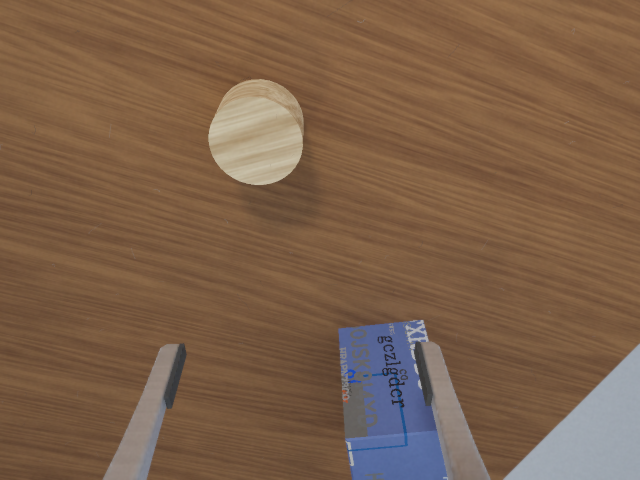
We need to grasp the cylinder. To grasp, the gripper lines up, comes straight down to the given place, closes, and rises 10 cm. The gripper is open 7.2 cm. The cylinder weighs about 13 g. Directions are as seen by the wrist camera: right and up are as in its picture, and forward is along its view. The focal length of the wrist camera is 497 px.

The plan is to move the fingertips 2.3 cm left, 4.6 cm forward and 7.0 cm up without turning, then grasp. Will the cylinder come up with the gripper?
Yes.
